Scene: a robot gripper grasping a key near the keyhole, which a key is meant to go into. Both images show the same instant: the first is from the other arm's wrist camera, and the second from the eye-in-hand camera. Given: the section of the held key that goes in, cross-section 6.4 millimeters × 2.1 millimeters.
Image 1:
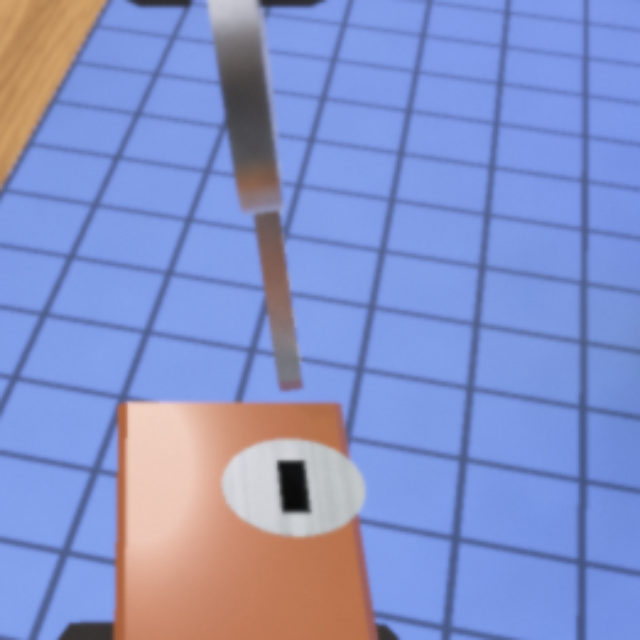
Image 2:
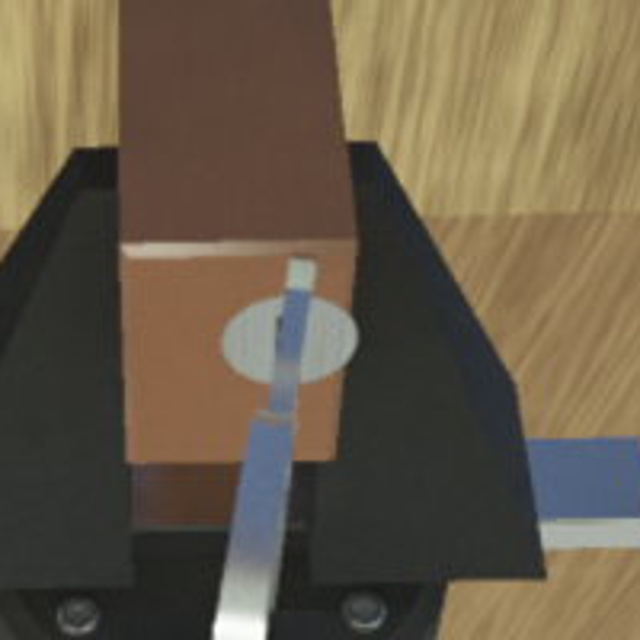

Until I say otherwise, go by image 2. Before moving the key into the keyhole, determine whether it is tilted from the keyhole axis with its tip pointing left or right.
right

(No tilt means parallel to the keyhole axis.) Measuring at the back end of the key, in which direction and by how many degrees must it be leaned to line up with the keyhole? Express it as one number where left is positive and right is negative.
-10.1°

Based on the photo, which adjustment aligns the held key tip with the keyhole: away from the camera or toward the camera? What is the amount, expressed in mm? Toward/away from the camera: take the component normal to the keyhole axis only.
away, 12.2 mm

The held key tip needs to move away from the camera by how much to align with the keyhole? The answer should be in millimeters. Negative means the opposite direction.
12.2

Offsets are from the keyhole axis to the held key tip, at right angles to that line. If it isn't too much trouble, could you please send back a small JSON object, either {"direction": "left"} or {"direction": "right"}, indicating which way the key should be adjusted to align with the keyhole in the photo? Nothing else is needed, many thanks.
{"direction": "left"}

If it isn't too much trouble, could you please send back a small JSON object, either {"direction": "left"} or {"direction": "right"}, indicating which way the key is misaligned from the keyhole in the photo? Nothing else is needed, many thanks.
{"direction": "right"}

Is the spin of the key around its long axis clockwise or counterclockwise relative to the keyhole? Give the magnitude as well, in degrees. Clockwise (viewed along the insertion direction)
clockwise, 1.1°
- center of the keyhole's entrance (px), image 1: (293, 486)
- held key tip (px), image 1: (291, 383)
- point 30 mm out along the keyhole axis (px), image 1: (323, 183)
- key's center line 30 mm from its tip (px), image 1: (250, 90)
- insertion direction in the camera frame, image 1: [0.02, 0.73, 0.68]
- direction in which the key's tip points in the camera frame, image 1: [0.19, 0.71, 0.67]
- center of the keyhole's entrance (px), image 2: (289, 340)
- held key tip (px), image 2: (304, 260)
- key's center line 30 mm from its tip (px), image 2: (259, 540)
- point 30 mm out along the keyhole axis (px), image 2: (310, 614)
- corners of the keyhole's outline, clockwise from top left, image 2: (277, 316), (304, 316), (301, 364), (274, 365)
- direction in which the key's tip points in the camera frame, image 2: [0.18, -0.78, 0.60]
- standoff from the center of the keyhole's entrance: 1.5 mm
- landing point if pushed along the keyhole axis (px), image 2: (303, 247)
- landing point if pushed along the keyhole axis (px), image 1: (290, 396)

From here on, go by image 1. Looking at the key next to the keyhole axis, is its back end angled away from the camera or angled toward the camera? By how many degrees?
toward, 1.8°

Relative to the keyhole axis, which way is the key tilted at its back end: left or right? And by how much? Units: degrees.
left, 10.0°

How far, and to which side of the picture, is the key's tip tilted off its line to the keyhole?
10.0° to the right

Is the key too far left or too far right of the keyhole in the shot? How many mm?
Left, 1.0 mm

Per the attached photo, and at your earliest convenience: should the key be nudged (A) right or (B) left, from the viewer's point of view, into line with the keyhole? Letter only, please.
A
